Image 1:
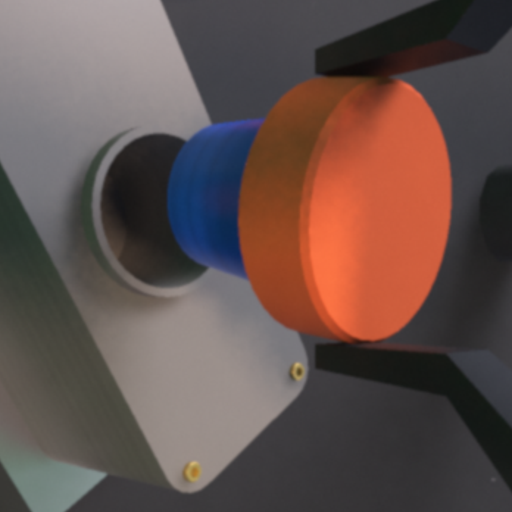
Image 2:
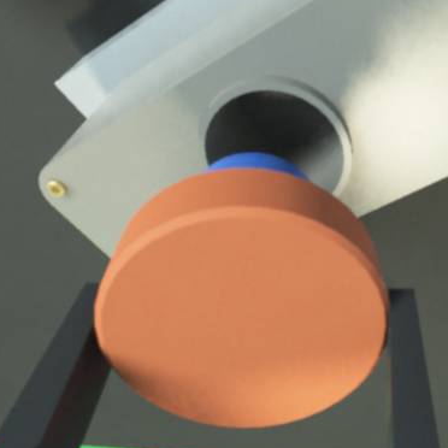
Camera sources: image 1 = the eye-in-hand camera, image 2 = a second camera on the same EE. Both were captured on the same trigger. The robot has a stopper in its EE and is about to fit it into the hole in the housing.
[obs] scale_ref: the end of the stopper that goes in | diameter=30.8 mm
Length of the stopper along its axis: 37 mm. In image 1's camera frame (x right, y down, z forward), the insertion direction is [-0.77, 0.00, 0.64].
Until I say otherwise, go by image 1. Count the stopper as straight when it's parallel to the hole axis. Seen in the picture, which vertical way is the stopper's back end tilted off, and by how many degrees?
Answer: Down, 9°
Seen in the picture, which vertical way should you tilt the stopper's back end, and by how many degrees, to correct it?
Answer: Up, 9°
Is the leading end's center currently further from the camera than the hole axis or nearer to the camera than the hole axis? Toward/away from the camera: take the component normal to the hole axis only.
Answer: nearer
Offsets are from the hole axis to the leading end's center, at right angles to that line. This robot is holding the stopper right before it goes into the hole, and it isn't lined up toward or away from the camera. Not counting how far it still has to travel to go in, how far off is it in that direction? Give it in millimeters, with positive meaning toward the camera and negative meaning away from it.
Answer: +2.1 mm
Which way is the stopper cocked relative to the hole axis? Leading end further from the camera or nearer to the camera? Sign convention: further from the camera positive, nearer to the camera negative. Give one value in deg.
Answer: -4
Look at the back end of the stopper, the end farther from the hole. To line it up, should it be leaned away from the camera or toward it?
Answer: Toward it
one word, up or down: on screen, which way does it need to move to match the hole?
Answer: down
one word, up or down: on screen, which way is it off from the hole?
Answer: up
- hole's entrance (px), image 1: [167, 211]
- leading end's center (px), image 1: [221, 196]
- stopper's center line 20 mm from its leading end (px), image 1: [305, 205]
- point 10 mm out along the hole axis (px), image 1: [199, 208]
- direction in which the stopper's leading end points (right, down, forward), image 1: [-0.81, -0.14, 0.56]
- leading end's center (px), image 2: [256, 214]
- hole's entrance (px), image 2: [275, 157]
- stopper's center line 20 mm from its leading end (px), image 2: [253, 270]
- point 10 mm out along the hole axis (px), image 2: [268, 180]
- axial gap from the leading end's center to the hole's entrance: 19.0 mm
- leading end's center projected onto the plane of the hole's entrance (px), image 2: [269, 166]
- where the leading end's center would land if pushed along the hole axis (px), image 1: [158, 202]
